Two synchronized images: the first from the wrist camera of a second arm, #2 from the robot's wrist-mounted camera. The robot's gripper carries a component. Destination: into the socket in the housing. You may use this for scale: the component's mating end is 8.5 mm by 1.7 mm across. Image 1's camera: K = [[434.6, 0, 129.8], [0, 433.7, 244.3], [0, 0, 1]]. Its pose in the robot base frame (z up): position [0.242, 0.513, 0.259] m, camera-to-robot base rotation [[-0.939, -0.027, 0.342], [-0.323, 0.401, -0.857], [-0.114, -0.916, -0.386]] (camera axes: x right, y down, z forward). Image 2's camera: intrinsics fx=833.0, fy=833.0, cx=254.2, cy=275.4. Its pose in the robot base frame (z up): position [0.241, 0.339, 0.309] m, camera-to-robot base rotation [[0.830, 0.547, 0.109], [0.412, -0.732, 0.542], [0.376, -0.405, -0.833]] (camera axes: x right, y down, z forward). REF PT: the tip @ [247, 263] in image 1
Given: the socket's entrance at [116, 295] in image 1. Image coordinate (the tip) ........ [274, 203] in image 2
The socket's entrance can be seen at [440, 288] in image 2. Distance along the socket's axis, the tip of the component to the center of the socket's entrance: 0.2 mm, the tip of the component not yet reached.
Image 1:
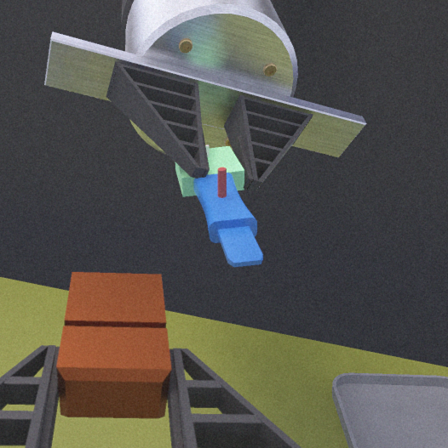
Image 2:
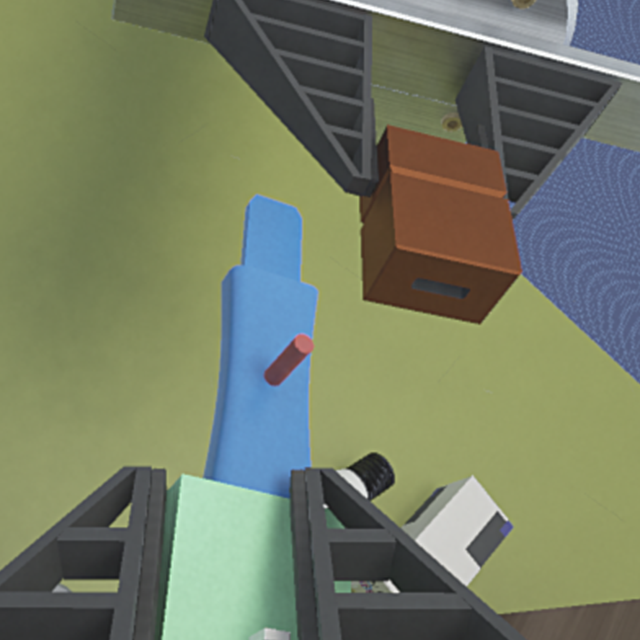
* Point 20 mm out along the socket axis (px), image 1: [117, 249]
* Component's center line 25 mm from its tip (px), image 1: [226, 214]
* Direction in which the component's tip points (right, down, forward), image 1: [0.02, 0.53, -0.85]
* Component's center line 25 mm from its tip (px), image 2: [266, 344]
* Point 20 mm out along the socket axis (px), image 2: [452, 391]
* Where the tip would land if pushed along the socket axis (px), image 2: [274, 202]
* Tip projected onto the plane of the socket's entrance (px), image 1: [247, 264]
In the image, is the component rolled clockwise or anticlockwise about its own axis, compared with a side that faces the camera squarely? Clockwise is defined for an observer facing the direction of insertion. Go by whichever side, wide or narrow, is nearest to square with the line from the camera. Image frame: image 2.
Clockwise
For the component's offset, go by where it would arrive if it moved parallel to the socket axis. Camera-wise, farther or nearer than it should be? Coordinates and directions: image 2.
Nearer
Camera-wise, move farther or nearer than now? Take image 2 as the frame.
Farther
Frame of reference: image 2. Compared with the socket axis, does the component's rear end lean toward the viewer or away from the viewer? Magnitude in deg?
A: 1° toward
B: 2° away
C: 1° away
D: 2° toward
B
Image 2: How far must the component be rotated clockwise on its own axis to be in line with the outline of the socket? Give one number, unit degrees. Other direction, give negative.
-9
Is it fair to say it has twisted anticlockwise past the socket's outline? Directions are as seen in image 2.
No
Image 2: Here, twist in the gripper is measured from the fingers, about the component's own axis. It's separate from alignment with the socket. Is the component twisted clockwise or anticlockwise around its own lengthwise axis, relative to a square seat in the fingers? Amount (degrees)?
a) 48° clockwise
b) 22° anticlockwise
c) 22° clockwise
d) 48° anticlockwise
c
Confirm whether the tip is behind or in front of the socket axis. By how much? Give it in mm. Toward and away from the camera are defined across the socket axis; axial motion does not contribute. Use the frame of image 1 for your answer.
3.6 mm in front
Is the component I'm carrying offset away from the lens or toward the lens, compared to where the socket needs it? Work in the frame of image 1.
It's offset toward the lens.
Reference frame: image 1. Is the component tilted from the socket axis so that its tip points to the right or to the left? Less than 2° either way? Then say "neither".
neither
